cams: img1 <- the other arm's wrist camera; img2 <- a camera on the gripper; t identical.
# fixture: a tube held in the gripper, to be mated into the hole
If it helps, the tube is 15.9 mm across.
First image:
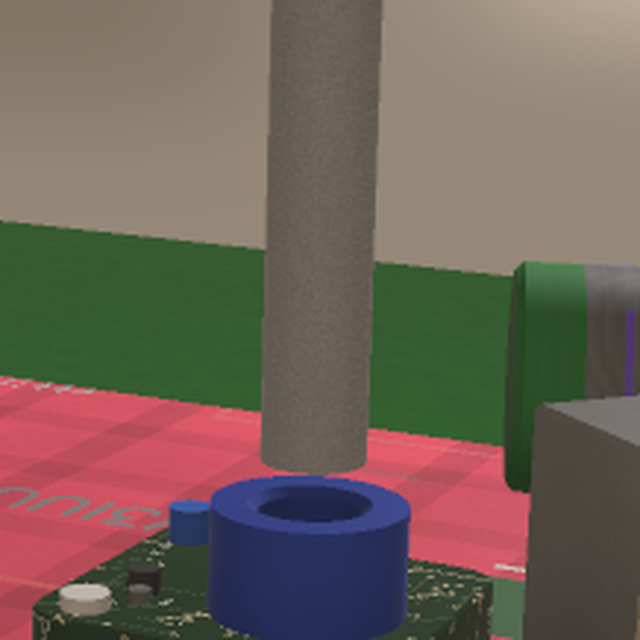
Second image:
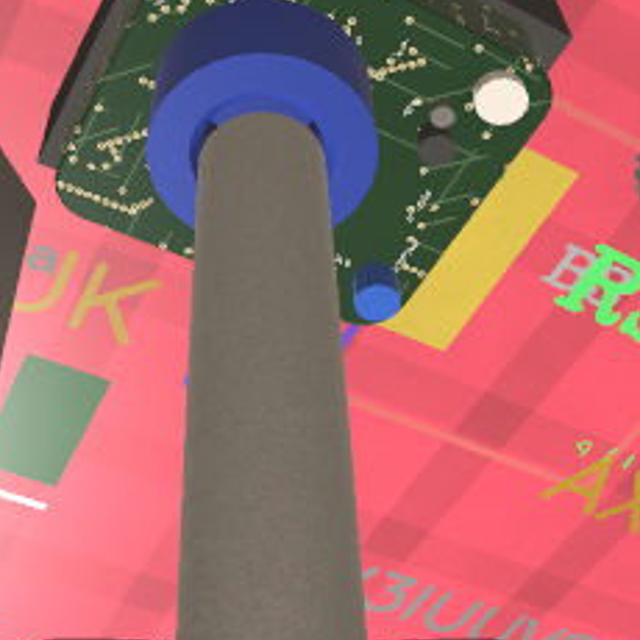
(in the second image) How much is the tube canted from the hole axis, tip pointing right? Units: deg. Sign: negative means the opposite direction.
-0.6

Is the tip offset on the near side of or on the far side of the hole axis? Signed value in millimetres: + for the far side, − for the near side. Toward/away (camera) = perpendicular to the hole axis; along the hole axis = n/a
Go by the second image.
-2.9

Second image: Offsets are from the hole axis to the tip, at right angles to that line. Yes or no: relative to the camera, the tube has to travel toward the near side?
No

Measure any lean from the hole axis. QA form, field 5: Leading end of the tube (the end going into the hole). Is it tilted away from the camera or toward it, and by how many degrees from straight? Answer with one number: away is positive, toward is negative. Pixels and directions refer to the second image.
1.7°

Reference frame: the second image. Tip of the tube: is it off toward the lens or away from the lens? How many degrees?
Away from the lens, 1.7°
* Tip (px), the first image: (313, 458)
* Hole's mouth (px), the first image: (310, 503)
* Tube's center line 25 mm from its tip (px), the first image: (318, 294)
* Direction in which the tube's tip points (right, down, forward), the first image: [-0.03, 0.98, 0.21]
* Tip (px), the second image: (262, 167)
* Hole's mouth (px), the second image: (262, 154)
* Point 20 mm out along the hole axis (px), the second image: (262, 242)
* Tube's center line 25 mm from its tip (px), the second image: (264, 282)
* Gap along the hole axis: 7.8 mm
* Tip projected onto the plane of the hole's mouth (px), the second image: (262, 135)
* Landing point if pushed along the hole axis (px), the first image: (311, 509)
